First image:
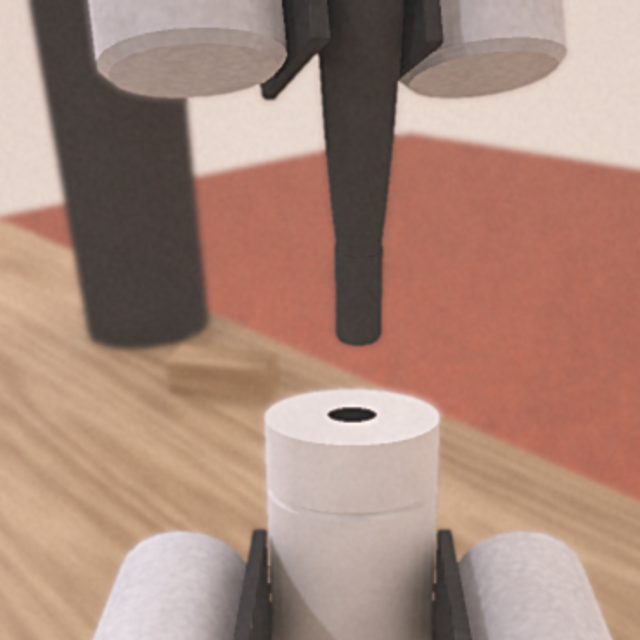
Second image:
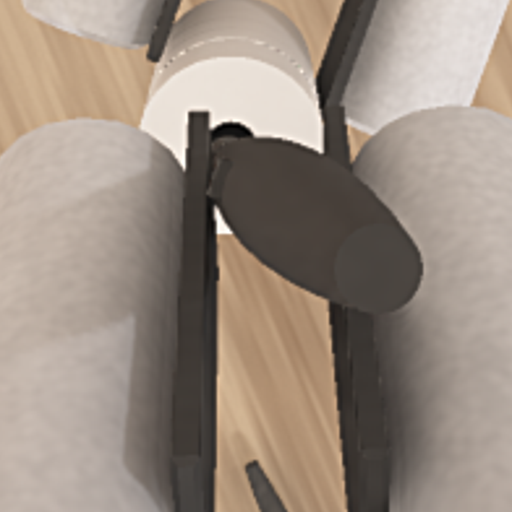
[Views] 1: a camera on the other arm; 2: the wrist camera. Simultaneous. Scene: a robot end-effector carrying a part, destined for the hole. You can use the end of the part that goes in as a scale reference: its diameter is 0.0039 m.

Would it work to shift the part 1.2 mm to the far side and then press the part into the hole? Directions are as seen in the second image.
No. Swing the part's tail end 5 degrees left and 16 degrees to the far side, pivoting on its tip. Then make that move, and guide it straight in.
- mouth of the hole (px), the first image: [352, 414]
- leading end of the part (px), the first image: [358, 335]
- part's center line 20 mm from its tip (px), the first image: [359, 84]
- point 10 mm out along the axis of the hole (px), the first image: [352, 299]
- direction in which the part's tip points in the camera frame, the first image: [0.00, 0.81, 0.59]
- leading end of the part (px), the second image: [228, 161]
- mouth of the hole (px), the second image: [231, 146]
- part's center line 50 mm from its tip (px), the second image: [335, 238]
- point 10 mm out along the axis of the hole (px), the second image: [229, 190]
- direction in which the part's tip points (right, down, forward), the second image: [-0.11, 0.08, 0.99]
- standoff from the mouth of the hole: 7.3 mm
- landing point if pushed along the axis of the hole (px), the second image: [229, 132]
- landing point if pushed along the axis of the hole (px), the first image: [358, 418]
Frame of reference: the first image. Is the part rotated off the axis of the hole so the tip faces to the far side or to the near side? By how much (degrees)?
far side, 17 degrees
